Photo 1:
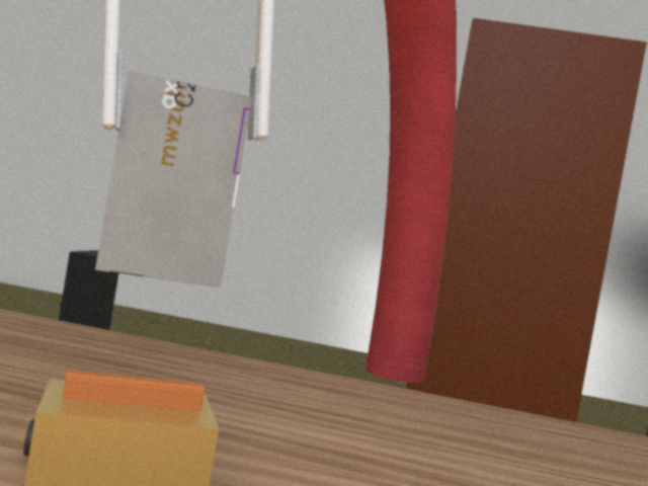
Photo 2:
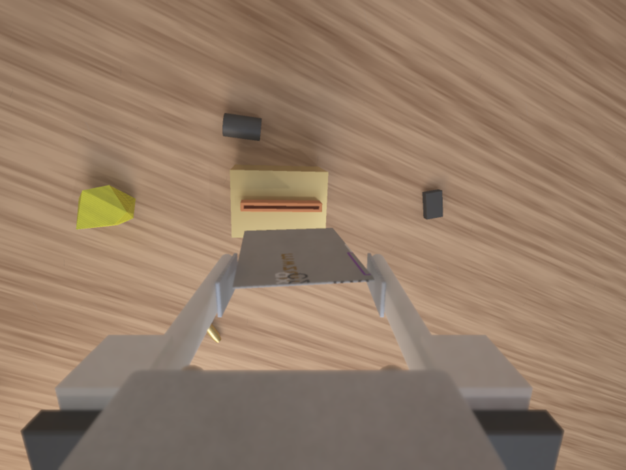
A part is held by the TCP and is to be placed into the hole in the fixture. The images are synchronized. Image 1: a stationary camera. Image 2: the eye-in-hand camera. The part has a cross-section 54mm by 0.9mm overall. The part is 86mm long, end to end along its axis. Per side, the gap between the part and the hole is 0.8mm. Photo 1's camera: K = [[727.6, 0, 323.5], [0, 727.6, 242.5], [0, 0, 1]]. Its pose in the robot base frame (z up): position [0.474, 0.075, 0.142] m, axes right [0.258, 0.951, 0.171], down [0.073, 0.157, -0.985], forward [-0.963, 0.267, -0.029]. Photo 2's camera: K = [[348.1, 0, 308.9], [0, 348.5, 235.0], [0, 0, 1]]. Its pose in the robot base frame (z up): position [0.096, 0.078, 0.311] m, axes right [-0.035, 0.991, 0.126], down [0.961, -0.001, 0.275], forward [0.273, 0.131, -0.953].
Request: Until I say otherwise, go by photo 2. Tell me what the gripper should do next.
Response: Twist the part 2° clockwise, as seen from its back end. Shift the part 2.0 mm left and 4.7 mm up in the image. Then push it straight in.
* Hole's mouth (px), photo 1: (137, 378)
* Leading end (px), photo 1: (159, 278)
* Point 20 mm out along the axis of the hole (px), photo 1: (144, 334)
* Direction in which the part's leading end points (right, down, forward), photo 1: [-0.17, 0.99, 0.01]
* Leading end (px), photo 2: (289, 229)
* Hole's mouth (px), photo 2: (281, 207)
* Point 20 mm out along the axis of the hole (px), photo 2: (283, 213)
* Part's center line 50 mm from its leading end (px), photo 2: (296, 254)
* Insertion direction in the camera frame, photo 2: [-0.13, -0.27, 0.95]
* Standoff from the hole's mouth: 46.0 mm
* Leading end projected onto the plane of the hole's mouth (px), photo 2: (284, 213)
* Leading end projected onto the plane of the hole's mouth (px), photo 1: (142, 382)
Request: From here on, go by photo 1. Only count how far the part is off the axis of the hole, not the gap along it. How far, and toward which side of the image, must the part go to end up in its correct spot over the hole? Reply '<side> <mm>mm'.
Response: left 2.5mm
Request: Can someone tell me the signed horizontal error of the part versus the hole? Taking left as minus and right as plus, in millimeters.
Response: +2.5 mm
